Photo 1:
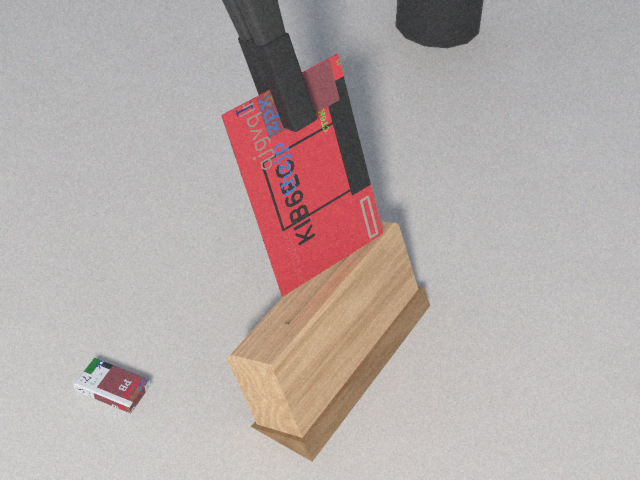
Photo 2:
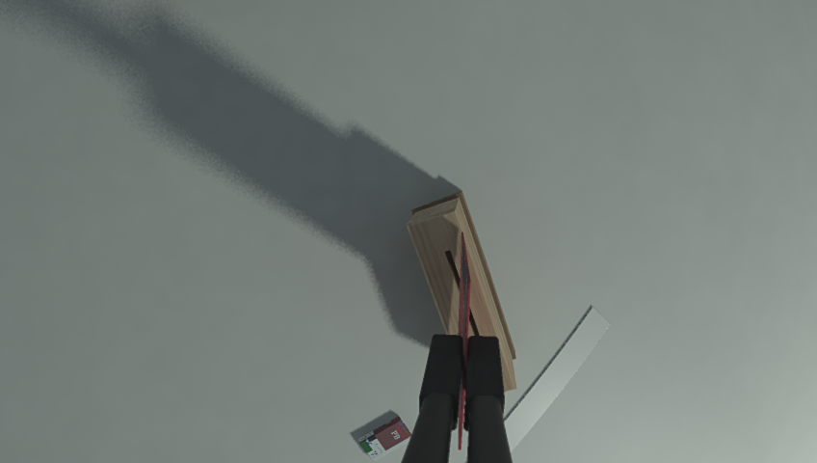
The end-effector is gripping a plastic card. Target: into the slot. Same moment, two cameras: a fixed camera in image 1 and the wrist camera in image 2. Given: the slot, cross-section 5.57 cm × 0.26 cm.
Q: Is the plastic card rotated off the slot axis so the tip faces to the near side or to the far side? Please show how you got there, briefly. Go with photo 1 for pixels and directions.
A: If it were straight, the plastic card would be seen about 57° from end-on
It's seen about 55° from end-on
Its rear end leans 57 - 55 = 2° to the near side, so its tip points to the far side
So: Far side
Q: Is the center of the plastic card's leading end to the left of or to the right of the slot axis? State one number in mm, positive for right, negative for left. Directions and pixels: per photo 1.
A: 6.4
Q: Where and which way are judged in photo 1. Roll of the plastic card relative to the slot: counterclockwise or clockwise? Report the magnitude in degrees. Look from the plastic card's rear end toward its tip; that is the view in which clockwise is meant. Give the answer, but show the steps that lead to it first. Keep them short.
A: Across its tip, its midline runs from (285, 295) to (380, 235)
Matched to the slot, that would run from (299, 301) to (365, 229)
So it's rolled about 20° clockwise
So: Clockwise, 20 degrees
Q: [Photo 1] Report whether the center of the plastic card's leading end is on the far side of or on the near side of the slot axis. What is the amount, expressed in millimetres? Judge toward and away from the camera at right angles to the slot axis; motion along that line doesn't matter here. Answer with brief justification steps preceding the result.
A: Photo 1: tip at (333, 264), slot at (323, 281)
Photo 2: tip at (460, 289), slot at (466, 305)
Let g be the gap along the axis, d the offset away from photo 1's camera, and s the offset to the right in photo 1
s ≈ 6.4 mm
In photo 1 it looks 5.3 mm out along the axis: 0.83 g + 0.56 d - 0.01 s = 5.3
In photo 2 it looks -3.2 mm across the axis (right is positive): -0.92 d + 0.4 s = -3.2
Solving: g = 2.2 mm, d = 6.3 mm
So: Far side, 6.3 mm
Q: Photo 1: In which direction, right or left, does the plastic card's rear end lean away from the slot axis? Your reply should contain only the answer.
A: Right
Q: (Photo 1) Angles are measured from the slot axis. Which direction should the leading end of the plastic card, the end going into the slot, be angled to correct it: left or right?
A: right
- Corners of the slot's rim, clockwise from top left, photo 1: (355, 241), (360, 242), (288, 324), (283, 323)
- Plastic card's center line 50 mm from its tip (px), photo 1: (304, 164)
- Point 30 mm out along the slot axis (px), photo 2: (465, 330)
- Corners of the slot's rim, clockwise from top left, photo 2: (444, 251), (450, 249), (486, 355), (481, 357)
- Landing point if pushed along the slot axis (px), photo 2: (460, 288)
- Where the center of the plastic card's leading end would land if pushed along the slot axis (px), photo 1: (335, 268)
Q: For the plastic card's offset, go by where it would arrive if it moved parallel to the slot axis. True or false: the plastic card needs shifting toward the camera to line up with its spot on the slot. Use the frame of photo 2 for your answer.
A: False
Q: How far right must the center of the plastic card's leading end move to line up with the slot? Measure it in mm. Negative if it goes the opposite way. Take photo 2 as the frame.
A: 3.3
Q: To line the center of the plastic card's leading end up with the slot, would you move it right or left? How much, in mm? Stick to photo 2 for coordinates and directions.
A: Right, 3.3 mm
